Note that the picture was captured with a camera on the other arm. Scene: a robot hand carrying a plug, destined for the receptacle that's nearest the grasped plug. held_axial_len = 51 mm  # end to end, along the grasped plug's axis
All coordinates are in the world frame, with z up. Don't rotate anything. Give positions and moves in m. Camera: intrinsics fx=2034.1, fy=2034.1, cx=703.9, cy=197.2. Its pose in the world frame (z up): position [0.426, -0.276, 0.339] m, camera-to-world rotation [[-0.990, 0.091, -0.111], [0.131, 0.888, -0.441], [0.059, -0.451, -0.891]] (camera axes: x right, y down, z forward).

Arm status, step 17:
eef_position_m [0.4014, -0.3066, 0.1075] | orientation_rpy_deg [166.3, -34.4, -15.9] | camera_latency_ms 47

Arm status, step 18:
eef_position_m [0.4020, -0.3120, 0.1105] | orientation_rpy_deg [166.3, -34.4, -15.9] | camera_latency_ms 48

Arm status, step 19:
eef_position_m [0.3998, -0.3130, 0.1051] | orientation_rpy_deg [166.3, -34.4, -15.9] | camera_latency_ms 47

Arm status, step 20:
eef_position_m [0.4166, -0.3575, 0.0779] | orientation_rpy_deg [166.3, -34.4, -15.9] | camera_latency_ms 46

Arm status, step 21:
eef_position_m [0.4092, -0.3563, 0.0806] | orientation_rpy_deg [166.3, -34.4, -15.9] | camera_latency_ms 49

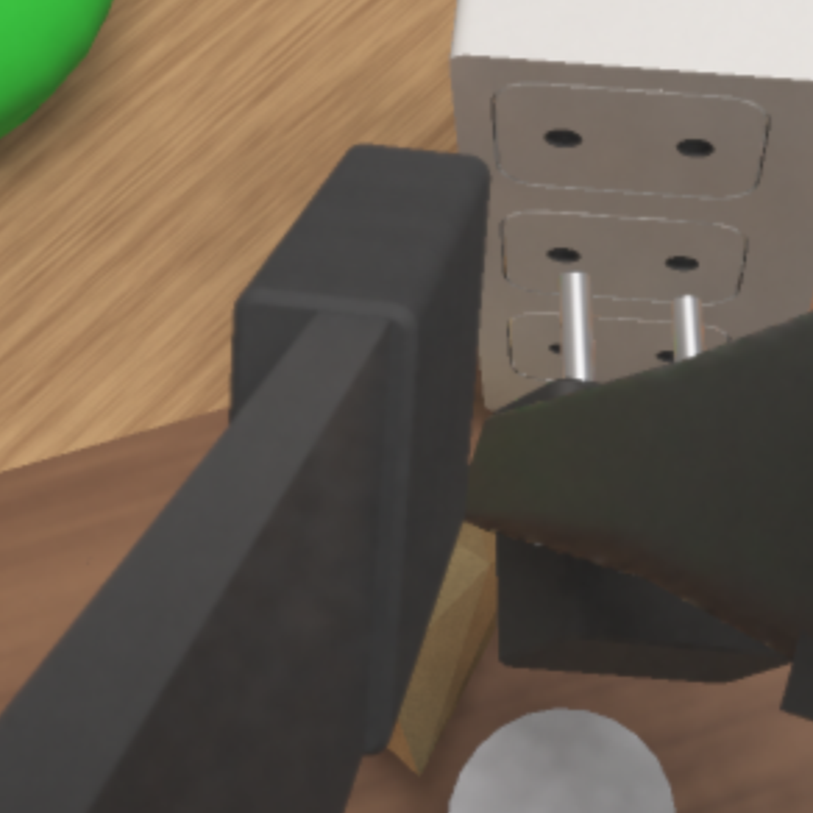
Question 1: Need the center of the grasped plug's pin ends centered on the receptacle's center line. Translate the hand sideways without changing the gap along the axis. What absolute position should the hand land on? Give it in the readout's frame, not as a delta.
[0.4110, -0.3566, 0.0783]
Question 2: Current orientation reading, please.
[166.3, -34.4, -15.9]
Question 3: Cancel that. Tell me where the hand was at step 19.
[0.3998, -0.3130, 0.1051]
